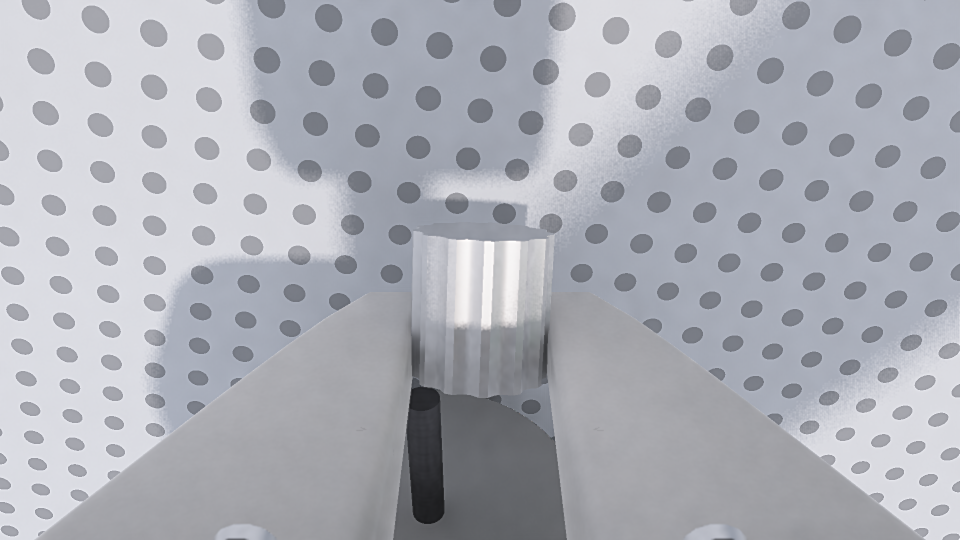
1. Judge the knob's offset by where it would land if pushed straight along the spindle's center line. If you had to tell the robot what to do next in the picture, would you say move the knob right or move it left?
I'd say move it left.
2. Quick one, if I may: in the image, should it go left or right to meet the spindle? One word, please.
left
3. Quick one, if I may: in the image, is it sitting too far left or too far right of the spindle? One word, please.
right
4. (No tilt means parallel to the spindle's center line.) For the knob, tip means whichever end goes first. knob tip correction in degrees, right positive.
3.3
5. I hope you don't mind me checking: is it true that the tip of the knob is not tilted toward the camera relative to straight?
No
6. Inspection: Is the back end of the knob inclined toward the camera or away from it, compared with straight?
The back end is inclined 20.6° away from the camera.
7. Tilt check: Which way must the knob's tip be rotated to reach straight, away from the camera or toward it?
The tip must be rotated 20.6° away from the camera.
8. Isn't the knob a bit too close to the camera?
No
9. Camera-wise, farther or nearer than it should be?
Farther
